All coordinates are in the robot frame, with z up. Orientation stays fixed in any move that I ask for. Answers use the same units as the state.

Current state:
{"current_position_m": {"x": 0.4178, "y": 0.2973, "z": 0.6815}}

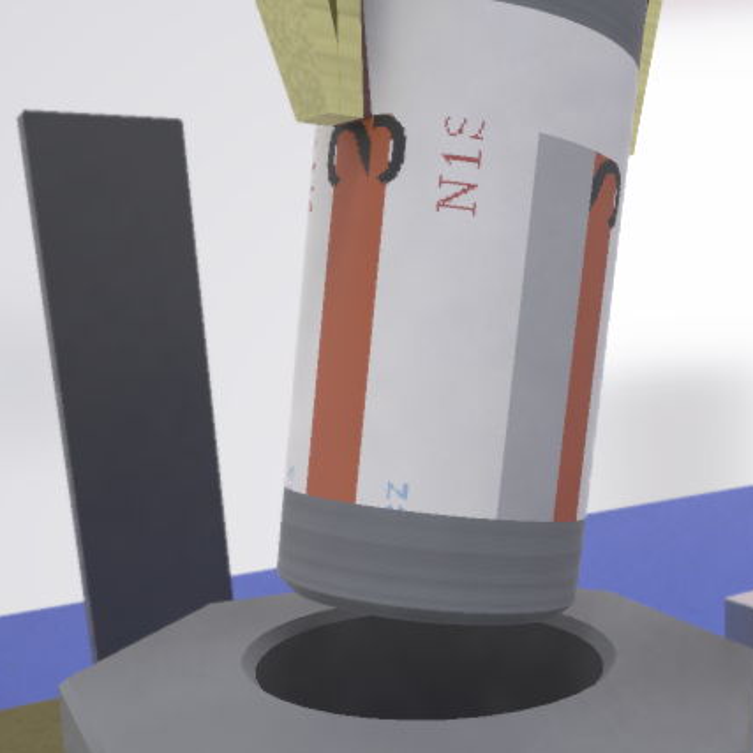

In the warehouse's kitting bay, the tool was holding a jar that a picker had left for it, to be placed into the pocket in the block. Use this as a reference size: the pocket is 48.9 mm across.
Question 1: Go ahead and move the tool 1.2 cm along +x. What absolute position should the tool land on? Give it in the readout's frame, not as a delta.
{"x": 0.4298, "y": 0.2973, "z": 0.6815}
